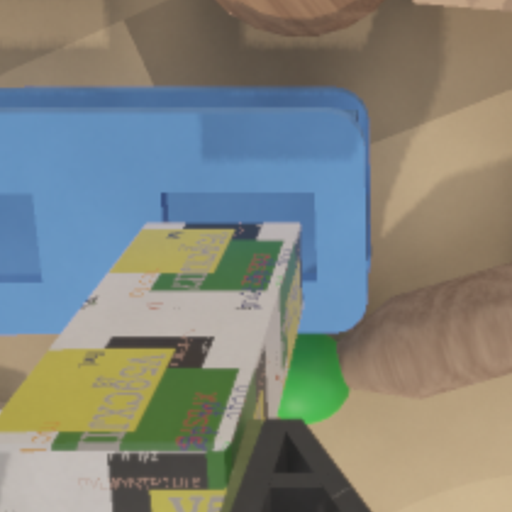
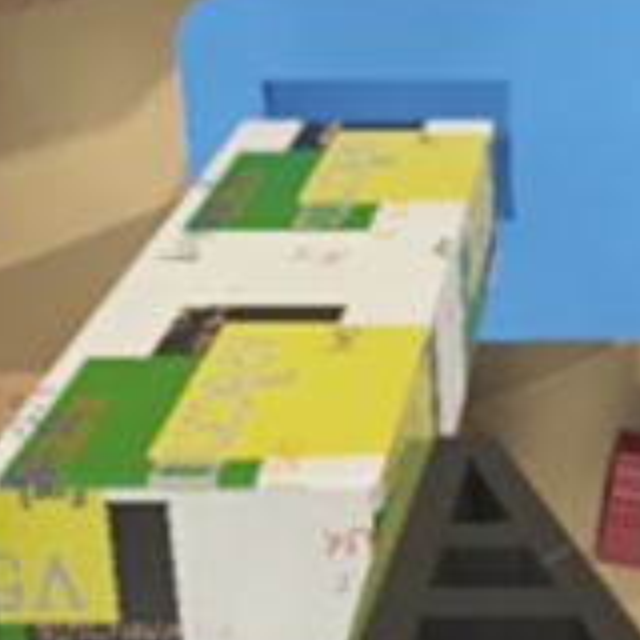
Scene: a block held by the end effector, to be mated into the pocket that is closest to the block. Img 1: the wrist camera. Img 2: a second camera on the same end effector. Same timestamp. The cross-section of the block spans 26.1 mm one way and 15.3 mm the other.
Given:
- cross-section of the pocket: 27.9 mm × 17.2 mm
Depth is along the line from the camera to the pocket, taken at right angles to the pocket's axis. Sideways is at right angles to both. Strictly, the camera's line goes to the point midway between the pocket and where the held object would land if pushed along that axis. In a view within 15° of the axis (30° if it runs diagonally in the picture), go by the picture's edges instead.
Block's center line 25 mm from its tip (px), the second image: [334, 271]
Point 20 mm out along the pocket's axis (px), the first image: [223, 272]
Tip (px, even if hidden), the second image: [373, 188]
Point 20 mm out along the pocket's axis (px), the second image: [362, 208]
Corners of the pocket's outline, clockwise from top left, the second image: [261, 79], [509, 79], [514, 222], [272, 223]
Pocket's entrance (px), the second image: [389, 152]
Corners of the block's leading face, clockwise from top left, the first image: [151, 225], [297, 225], [300, 303], [157, 303]
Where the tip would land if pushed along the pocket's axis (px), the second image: [392, 149]
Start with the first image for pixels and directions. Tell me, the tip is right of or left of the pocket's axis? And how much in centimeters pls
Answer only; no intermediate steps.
0.01 cm left
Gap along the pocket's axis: 1.47 cm
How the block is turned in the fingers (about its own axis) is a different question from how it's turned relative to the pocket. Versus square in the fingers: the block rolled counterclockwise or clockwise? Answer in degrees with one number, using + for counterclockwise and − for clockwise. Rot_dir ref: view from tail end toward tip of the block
0
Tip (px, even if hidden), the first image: [226, 264]
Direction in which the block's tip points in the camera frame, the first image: [-0.02, -0.33, 0.94]
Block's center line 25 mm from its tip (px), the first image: [202, 315]
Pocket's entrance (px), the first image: [240, 238]
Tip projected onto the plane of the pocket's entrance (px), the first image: [238, 240]
